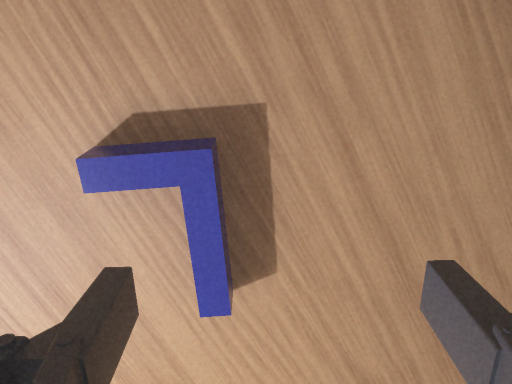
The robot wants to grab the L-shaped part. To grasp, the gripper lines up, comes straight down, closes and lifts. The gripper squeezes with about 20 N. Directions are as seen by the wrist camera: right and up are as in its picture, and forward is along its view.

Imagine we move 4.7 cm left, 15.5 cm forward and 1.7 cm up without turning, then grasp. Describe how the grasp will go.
It's held firmly, and lifts cleanly.
